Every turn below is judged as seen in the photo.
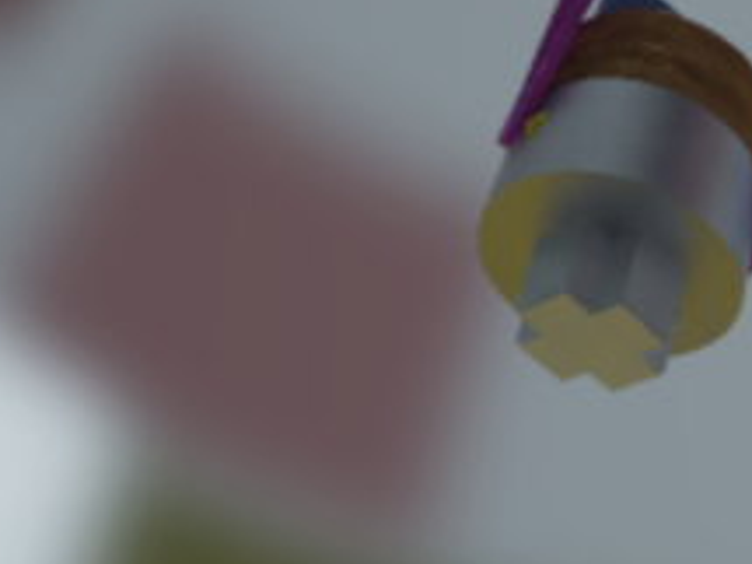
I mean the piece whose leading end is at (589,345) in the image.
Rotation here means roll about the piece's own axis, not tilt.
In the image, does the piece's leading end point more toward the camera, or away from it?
Toward

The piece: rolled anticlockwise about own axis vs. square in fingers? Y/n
No

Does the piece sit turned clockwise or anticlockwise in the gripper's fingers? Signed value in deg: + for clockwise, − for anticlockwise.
20
